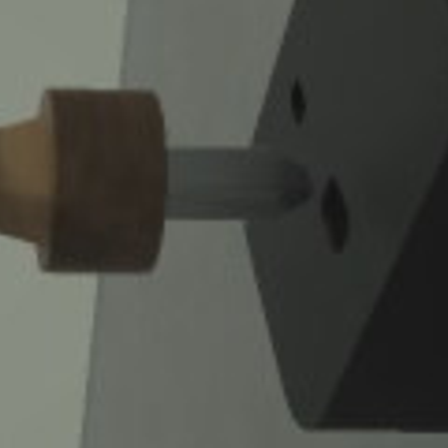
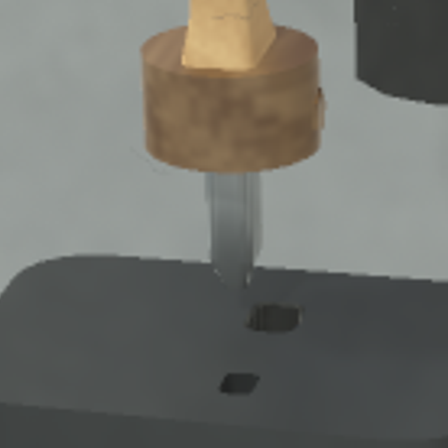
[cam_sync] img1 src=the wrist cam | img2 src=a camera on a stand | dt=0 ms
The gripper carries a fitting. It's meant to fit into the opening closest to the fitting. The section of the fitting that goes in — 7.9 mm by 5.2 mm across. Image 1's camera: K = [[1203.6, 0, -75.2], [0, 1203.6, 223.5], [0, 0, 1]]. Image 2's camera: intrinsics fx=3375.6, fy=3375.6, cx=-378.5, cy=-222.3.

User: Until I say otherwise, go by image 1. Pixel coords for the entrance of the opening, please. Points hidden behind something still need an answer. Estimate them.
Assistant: [334, 215]
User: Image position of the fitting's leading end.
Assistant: [307, 184]
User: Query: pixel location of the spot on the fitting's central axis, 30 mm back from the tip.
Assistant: [29, 180]
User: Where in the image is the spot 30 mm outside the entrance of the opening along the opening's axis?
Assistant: [62, 211]
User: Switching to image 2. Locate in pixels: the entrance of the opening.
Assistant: [274, 316]
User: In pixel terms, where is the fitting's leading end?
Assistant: [237, 284]
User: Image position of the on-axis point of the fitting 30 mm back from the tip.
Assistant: [228, 36]
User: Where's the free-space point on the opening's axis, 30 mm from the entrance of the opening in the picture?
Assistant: [266, 69]
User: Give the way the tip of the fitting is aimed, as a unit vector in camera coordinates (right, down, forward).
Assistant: [0.07, 0.97, 0.23]
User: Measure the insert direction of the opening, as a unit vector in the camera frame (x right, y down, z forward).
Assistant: [0.07, 0.97, 0.23]
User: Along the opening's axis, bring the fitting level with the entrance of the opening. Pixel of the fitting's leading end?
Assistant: [238, 316]
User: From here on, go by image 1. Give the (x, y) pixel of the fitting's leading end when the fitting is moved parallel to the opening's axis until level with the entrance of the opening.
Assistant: [343, 185]
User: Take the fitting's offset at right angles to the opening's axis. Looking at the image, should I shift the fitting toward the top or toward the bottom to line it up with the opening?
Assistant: Shift it toward the bottom of the image.
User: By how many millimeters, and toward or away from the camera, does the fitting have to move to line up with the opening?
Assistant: 2.4 mm away from the camera.
